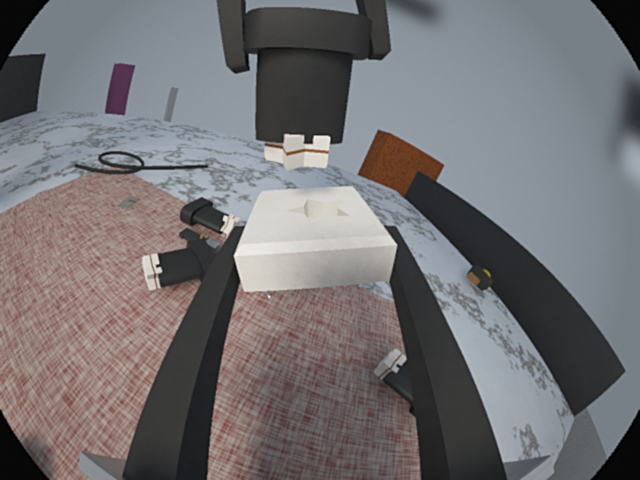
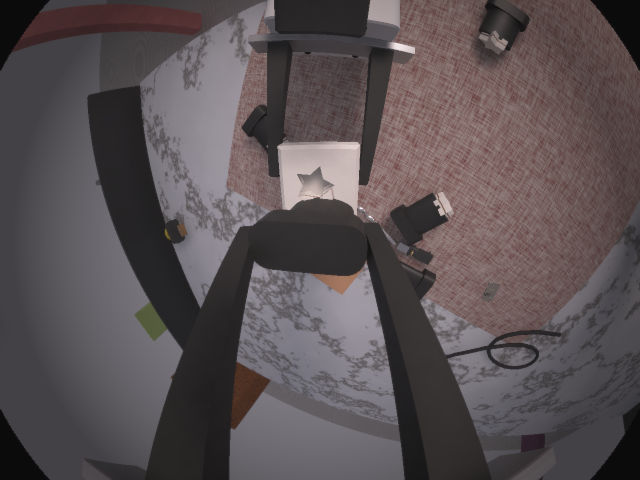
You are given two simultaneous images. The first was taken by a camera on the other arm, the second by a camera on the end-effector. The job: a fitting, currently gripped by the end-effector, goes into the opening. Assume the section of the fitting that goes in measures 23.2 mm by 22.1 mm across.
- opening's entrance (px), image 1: (319, 208)
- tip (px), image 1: (297, 160)
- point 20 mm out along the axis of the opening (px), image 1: (318, 155)
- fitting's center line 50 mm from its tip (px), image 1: (308, 23)
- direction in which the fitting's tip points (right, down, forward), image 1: [-0.09, 0.78, 0.62]
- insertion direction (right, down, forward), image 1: [0.01, 0.86, 0.51]
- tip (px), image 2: (324, 206)
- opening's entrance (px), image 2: (313, 185)
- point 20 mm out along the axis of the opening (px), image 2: (311, 197)
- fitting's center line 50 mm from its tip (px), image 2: (306, 245)
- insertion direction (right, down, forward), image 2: [0.05, -0.53, 0.85]
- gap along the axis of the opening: 17.2 mm
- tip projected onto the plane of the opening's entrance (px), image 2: (325, 195)
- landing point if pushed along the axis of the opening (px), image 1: (300, 203)

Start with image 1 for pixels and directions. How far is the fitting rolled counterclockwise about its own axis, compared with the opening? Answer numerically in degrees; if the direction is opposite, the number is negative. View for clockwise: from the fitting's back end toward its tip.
-1

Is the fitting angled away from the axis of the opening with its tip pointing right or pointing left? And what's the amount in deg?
left, 6 degrees

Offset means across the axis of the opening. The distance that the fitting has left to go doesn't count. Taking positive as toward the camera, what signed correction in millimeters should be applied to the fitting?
+6.2 mm

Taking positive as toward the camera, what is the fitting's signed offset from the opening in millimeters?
-6.2 mm

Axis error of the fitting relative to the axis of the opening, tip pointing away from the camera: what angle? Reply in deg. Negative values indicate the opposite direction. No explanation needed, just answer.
8

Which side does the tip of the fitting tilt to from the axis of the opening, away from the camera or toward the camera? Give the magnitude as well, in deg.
away, 8 degrees
